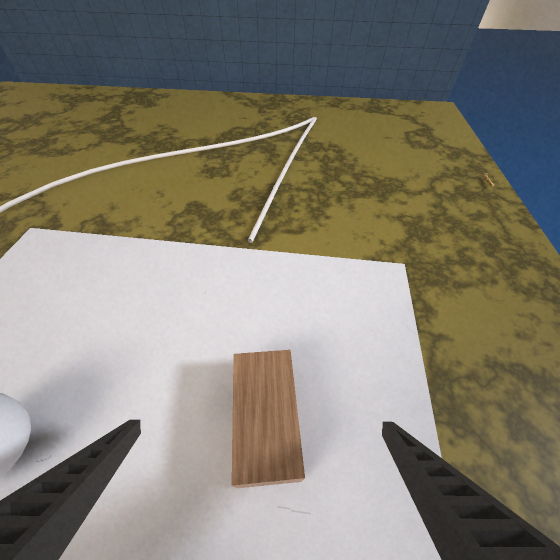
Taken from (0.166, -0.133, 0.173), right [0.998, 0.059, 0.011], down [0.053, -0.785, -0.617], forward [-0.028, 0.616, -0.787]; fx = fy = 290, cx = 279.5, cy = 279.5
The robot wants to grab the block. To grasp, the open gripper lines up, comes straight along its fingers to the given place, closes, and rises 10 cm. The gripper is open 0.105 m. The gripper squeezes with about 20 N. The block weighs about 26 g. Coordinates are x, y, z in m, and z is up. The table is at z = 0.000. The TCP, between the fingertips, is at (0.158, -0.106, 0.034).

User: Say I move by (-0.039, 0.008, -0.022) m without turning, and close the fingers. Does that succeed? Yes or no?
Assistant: No

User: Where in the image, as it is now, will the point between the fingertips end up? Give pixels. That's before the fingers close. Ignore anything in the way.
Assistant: (189, 413)

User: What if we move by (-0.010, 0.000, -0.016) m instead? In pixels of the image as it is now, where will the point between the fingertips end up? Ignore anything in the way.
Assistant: (243, 433)

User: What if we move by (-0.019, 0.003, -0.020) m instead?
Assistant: (226, 427)

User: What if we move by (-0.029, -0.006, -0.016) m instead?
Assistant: (199, 443)
